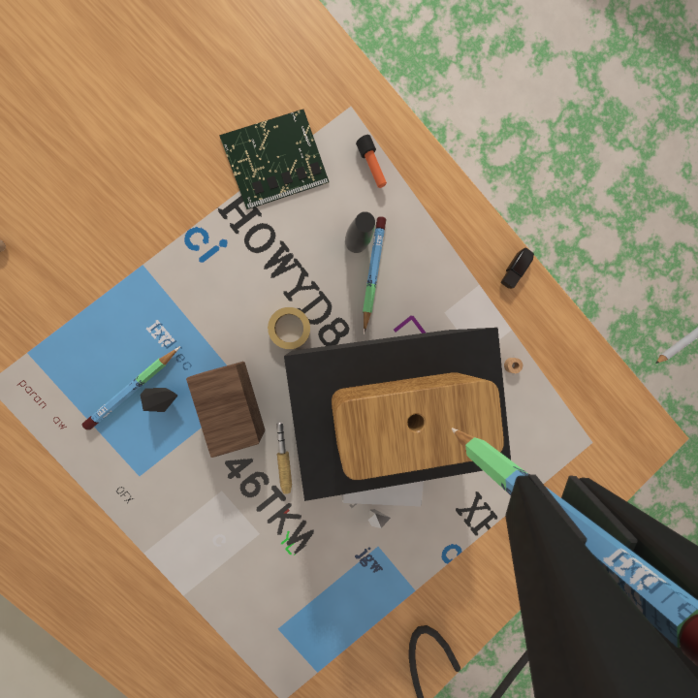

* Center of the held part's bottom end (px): (452, 428)
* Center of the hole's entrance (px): (416, 422)
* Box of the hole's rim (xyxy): [407, 414, 424, 431]
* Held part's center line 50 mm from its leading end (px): (521, 486)
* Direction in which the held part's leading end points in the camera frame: [-0.14, -0.16, 0.98]
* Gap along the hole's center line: 50.1 mm
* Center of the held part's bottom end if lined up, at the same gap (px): (448, 449)
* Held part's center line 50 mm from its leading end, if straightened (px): (515, 470)
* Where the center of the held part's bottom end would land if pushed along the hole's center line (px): (419, 407)

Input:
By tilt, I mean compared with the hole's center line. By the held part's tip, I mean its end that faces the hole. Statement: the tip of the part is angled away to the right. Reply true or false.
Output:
false

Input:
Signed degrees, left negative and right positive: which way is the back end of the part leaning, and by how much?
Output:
+3°

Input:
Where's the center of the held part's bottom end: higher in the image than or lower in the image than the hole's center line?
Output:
Higher

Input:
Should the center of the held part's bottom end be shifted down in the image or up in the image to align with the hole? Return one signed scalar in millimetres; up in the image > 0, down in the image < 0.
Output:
-9.3

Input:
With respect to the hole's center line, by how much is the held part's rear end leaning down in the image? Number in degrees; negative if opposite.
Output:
6
